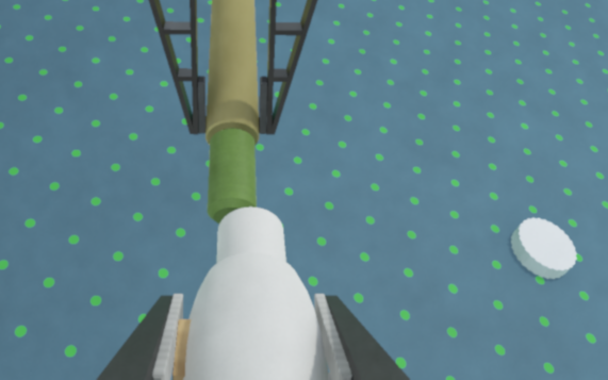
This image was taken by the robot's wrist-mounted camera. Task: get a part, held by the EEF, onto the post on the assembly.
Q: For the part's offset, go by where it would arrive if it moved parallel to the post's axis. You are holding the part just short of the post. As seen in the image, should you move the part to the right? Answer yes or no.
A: No
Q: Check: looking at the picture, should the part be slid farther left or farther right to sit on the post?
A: Farther left
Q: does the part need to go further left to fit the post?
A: yes
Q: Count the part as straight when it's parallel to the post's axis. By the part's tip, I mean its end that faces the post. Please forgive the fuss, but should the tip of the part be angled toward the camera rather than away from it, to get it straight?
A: Yes
